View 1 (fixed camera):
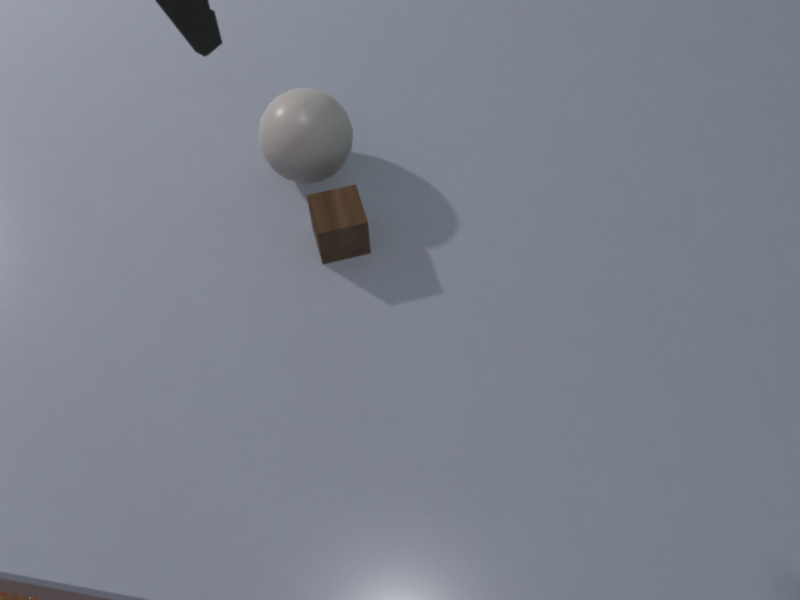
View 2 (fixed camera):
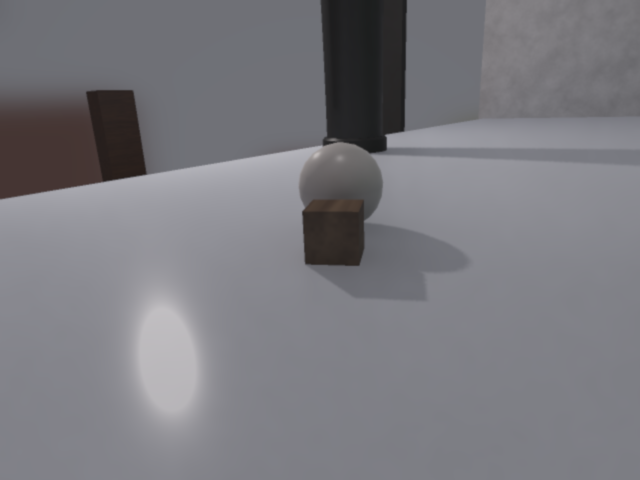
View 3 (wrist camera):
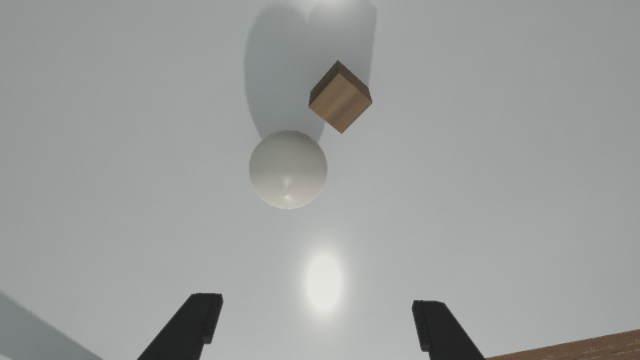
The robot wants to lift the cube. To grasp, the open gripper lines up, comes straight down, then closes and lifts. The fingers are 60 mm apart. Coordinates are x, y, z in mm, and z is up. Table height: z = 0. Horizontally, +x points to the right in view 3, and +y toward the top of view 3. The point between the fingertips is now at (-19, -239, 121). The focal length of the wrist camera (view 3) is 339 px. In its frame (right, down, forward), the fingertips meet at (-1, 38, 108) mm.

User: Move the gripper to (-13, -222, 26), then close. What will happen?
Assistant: The fingers miss it, and close on air.

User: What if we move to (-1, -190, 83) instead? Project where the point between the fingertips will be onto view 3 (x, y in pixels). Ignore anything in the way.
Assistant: (374, 110)

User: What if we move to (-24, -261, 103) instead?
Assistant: (305, 296)

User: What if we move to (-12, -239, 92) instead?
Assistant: (336, 236)

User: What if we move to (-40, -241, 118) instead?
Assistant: (253, 295)
